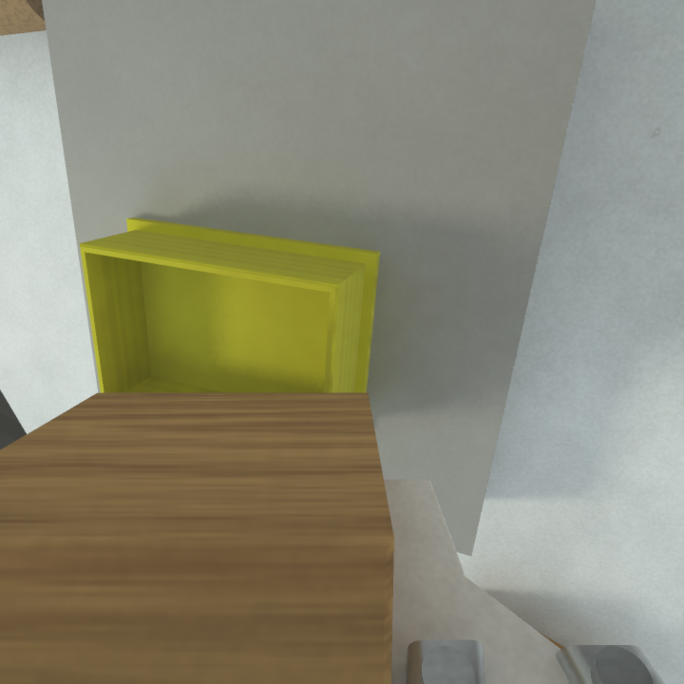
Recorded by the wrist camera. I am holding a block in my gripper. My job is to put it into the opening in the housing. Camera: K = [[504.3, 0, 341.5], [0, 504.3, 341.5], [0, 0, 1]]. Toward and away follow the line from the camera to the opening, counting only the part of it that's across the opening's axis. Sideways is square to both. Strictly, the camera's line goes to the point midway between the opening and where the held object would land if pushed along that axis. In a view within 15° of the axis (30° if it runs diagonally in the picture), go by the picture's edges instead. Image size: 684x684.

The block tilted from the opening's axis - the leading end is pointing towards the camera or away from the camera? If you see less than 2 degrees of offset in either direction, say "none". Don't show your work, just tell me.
away

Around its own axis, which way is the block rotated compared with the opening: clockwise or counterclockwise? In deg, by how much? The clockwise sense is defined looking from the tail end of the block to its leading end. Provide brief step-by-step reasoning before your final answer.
Across its leading end, its midline runs from (111, 472) to (362, 472)
Matched to the opening, that would run from (110, 460) to (361, 484)
So it's rolled about 6° counterclockwise
=> counterclockwise, 6 degrees
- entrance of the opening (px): (202, 356)
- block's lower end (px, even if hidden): (236, 472)
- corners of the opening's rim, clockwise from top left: (84, 252), (329, 292), (319, 460), (105, 405)
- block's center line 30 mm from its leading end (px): (177, 599)
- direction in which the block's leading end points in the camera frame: [0.00, -0.18, 0.98]
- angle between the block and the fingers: 24 degrees
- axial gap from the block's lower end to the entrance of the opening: 12.3 mm
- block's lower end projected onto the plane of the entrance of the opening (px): (269, 433)
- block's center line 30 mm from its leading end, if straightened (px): (101, 633)
